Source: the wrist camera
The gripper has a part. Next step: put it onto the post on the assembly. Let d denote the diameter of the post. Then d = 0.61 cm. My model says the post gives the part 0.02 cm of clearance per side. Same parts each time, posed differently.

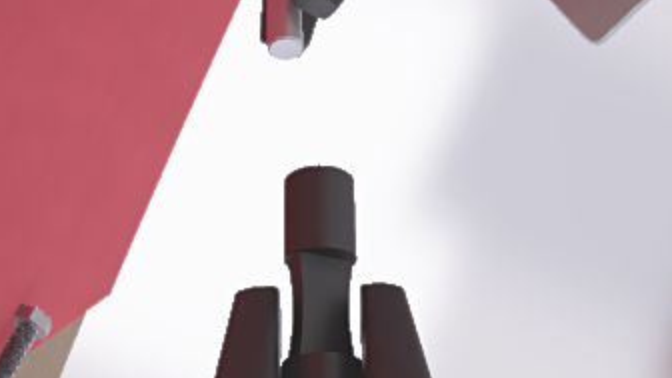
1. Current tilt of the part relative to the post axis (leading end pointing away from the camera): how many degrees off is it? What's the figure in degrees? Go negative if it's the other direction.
-8

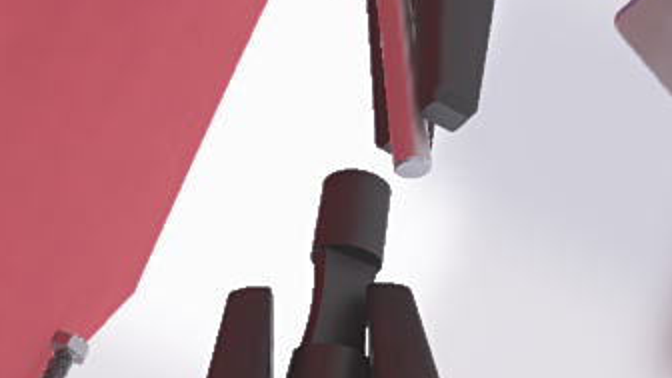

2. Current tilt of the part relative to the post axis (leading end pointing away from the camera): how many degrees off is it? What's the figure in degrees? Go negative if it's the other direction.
2
